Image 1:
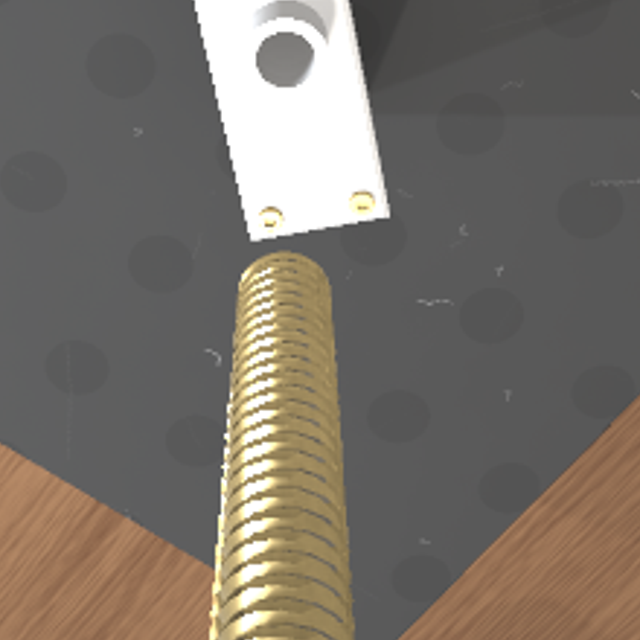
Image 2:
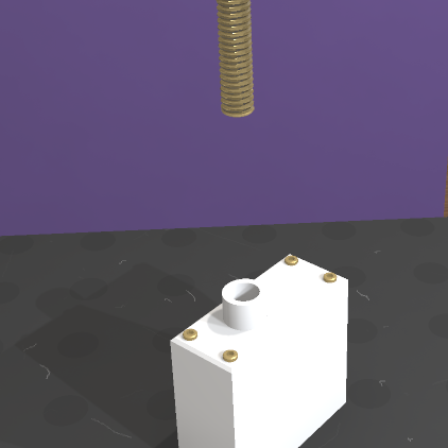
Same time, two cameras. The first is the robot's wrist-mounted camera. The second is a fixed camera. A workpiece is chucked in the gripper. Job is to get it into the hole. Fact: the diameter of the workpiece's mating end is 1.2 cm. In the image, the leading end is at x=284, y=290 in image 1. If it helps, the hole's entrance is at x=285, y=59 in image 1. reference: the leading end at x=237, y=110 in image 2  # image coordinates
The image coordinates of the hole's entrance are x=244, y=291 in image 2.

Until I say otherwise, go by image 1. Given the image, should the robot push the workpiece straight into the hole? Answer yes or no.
Yes. It's lined up and straight, so push it straight in.
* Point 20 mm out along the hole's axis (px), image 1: x=285, y=100
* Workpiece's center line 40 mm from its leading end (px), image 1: x=282, y=548
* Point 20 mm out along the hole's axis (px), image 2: x=242, y=249
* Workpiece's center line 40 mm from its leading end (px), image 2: x=233, y=4
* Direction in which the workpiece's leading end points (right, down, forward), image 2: [0.00, 0.89, 0.46]
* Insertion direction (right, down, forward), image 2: [0.00, 0.89, 0.46]
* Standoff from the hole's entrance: 79.2 mm
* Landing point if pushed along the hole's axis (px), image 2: x=244, y=291
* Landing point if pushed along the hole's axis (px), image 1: x=285, y=60
